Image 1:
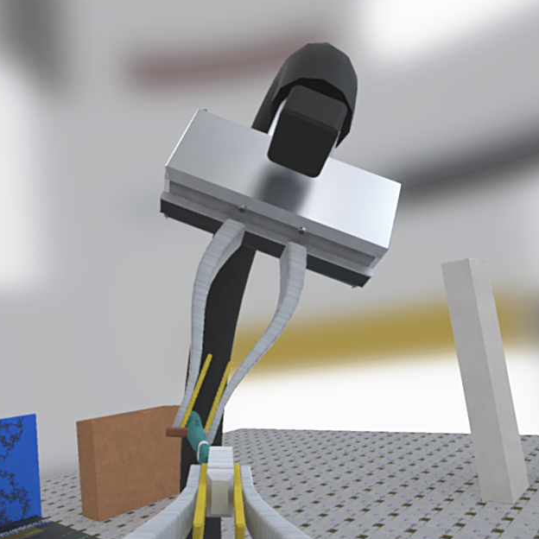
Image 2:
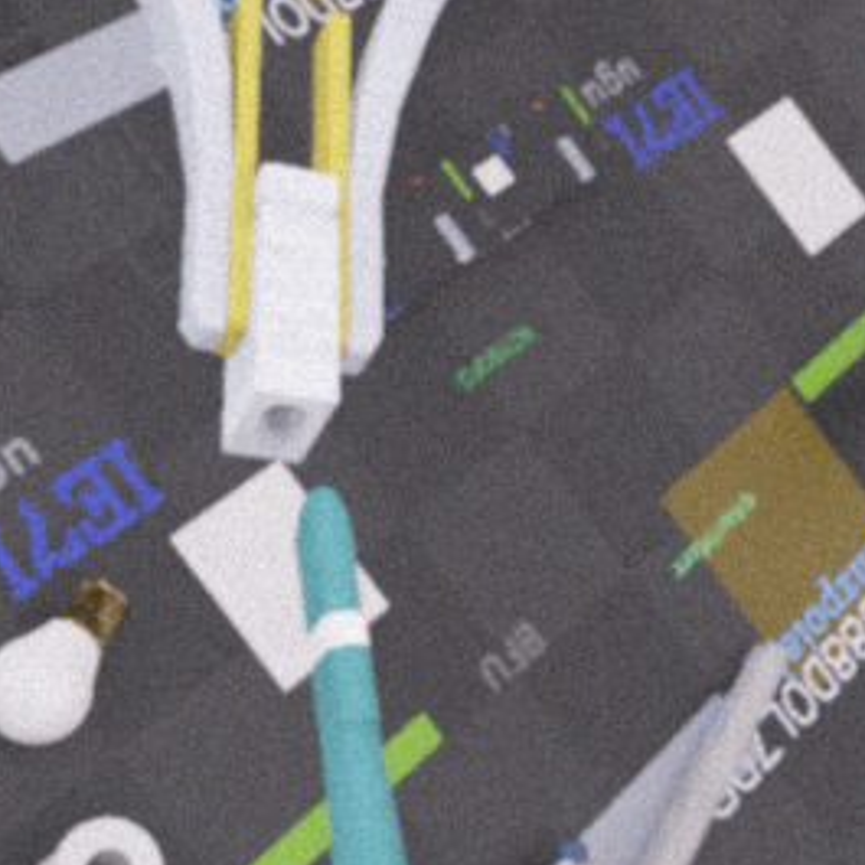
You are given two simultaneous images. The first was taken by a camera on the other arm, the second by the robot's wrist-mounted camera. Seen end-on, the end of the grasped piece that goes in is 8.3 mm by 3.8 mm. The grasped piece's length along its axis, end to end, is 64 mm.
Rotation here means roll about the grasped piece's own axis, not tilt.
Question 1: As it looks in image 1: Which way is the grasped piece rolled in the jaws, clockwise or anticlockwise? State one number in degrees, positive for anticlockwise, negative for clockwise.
17

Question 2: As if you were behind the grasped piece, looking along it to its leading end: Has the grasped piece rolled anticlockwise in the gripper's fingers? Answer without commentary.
No

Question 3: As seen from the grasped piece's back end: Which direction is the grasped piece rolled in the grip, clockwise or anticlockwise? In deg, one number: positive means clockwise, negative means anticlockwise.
17
